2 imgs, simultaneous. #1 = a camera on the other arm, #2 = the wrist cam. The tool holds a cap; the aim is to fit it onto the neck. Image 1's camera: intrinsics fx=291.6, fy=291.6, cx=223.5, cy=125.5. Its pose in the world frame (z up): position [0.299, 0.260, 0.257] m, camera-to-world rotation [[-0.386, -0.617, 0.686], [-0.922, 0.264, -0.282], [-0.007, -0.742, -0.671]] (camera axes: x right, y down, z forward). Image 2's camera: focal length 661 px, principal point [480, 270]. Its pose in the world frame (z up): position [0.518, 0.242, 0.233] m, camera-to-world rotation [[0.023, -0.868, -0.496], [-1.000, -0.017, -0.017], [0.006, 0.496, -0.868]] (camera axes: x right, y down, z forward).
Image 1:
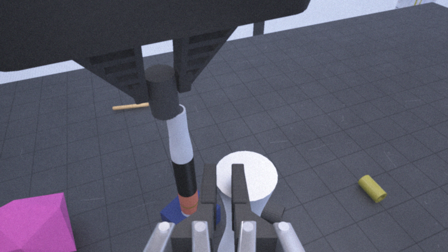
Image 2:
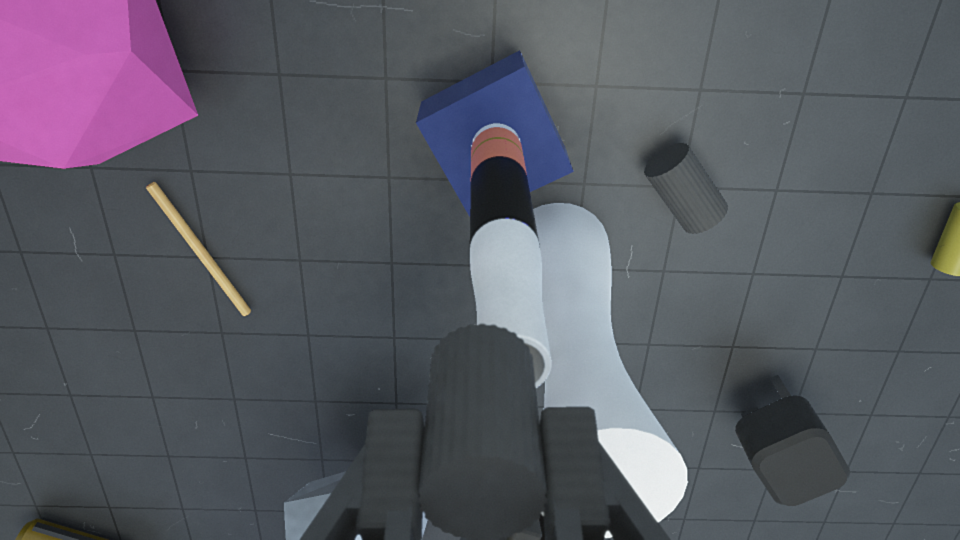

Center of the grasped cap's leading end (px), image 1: [165, 110]
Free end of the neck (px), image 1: [175, 109]
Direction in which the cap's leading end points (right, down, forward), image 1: [-0.01, 0.71, 0.71]
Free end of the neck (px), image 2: [514, 366]
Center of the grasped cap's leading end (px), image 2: [482, 364]
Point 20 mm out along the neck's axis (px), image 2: [521, 449]
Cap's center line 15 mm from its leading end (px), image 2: [482, 427]
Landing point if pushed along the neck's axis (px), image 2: [482, 362]
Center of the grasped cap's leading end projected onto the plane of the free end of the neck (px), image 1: [165, 111]

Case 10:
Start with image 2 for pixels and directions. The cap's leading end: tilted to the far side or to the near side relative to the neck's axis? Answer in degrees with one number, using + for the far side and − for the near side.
-3

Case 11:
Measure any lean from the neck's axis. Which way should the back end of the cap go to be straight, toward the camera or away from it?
Toward the camera, by 3°.

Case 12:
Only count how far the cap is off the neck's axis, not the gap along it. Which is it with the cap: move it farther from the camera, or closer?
Move it farther from the camera, 1.2 mm.

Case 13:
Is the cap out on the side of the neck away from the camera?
No
